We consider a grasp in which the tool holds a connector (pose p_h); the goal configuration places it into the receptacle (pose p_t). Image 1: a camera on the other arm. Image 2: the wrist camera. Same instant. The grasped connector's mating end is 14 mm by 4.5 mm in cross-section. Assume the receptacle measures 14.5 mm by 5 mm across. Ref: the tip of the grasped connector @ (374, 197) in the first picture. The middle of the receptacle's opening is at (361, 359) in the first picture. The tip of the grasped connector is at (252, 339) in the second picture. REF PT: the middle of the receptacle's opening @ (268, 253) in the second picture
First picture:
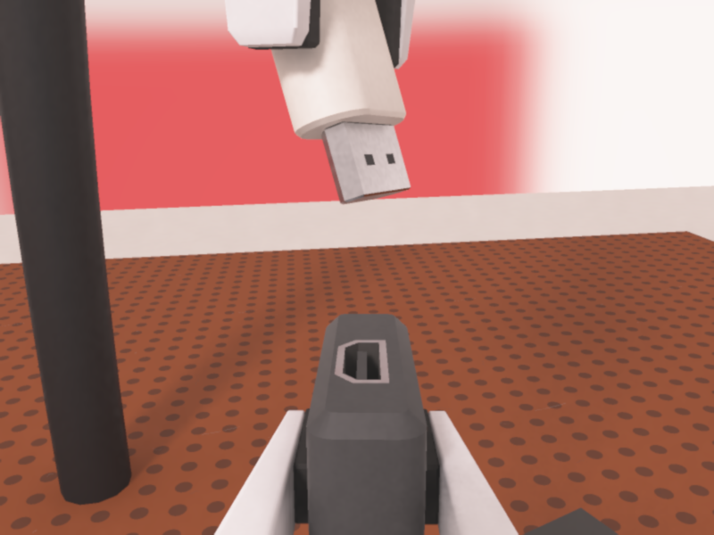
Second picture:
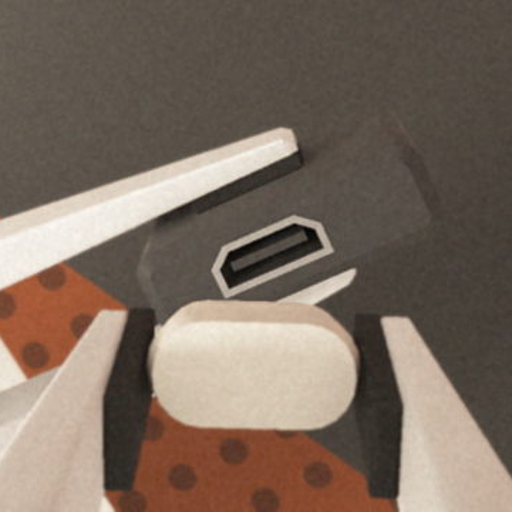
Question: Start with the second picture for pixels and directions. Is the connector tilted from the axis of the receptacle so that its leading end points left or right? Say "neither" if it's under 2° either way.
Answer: neither
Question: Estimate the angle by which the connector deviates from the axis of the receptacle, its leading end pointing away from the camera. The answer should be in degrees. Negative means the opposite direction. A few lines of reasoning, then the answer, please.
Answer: Leading end at (252, 339)
30 mm back along its center line: (254, 373)
If it were straight, that would be at (243, 483)
The difference has a component of 101.1 px towards the camera
At about 10.7 px/mm, that's 101.1 / 10.7 = 9.4 mm
Its tail end leans asin(9.4 / 30) = 18° that way, so its leading end points away from the camera
Final answer: 18
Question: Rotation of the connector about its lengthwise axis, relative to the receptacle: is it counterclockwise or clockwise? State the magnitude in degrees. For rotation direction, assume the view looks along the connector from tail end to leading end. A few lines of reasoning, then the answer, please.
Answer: Across its leading end, its midline runs from (191, 337) to (312, 340)
Matched to the receptacle, that would run from (197, 365) to (306, 313)
So it's rolled about 26° clockwise
Final answer: clockwise, 26°
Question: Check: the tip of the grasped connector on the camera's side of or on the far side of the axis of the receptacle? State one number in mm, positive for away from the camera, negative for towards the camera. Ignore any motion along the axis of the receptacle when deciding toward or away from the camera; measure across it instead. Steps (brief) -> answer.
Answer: The second picture: leading end at (252, 339), receptacle at (268, 253)
The first picture: leading end at (374, 197), receptacle at (361, 359)
Let g be the gap along the axis, d the offset away from the second picture's camera, and s the offset to the right in the second picture
s ≈ -1.6 mm
In the second picture it looks 9.9 mm out along the axis: 0.33 g + 0.94 d + 0.02 s = 9.9
In the first picture it looks 20.3 mm out along the axis: 0.94 g - 0.16 d + 0.31 s = 20.3
Solving: g = 22.6 mm, d = 2.6 mm
Final answer: 2.6
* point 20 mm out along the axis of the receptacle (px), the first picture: (361, 216)
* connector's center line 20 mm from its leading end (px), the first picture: (330, 42)
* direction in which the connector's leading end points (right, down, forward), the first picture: [0.27, 0.96, 0.04]
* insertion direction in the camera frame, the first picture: [0.00, 0.98, 0.21]
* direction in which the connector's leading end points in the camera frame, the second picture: [0.00, 0.15, 0.99]
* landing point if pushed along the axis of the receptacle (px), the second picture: (256, 270)
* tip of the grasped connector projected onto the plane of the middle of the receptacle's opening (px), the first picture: (373, 367)
